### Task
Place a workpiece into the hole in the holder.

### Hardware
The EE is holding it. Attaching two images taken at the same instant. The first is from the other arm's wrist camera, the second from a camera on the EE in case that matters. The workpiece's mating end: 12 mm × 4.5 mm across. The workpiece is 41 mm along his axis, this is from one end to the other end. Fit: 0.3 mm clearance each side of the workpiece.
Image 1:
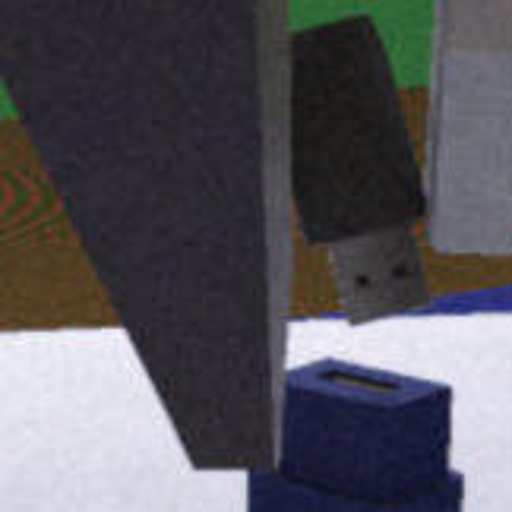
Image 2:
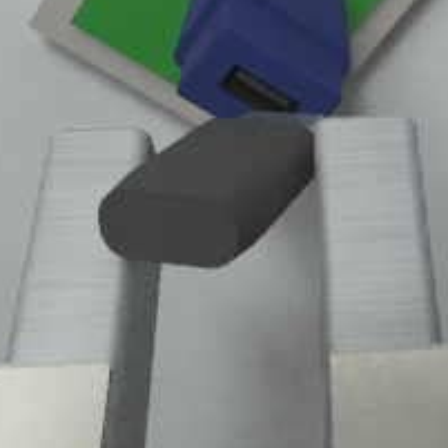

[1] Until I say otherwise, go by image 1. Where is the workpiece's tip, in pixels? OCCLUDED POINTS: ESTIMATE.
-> (391, 316)
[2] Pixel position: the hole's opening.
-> (357, 381)
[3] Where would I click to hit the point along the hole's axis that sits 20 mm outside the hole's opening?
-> (361, 240)
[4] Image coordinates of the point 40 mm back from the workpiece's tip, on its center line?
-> (315, 35)
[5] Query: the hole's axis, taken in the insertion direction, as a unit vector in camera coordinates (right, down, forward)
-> [-0.03, 0.98, 0.22]
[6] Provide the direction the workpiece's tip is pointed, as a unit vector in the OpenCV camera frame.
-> [0.26, 0.97, -0.03]
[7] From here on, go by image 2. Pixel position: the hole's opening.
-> (259, 95)
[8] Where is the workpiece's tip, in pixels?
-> (286, 126)
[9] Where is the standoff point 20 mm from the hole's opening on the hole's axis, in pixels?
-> (252, 163)
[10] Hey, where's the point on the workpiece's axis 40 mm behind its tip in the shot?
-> (169, 226)
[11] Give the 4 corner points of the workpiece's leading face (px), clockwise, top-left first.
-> (247, 110), (324, 114), (324, 144), (248, 138)
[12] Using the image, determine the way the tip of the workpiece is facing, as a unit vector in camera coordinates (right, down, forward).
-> [0.27, -0.26, 0.93]
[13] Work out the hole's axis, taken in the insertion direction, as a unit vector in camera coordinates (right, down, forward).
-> [-0.02, -0.49, 0.87]
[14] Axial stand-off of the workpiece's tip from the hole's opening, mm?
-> 9 mm
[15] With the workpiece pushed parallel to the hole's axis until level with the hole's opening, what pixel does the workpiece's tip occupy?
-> (287, 97)
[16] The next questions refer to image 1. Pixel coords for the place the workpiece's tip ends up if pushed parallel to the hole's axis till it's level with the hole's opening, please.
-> (389, 382)
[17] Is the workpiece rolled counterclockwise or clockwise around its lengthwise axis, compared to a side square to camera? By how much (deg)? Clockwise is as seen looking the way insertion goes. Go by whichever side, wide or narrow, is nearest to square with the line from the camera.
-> 0°
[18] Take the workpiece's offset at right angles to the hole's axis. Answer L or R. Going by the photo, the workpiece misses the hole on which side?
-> R
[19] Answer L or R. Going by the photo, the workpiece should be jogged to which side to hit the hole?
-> L
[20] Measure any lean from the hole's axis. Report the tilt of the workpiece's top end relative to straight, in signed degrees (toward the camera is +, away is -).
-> -14°
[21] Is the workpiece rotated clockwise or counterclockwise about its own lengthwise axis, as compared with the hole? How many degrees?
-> counterclockwise, 38°
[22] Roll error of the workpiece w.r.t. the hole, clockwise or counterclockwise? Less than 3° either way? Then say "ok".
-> counterclockwise
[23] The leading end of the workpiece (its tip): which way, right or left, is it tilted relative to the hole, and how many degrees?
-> Right, 17°
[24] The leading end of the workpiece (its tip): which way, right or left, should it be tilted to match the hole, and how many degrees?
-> Left, 17°
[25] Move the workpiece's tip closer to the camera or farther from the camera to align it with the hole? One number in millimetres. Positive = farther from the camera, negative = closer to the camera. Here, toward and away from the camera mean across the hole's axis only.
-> 0
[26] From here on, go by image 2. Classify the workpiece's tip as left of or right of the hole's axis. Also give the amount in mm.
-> right, 4 mm
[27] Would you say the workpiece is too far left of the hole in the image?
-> No
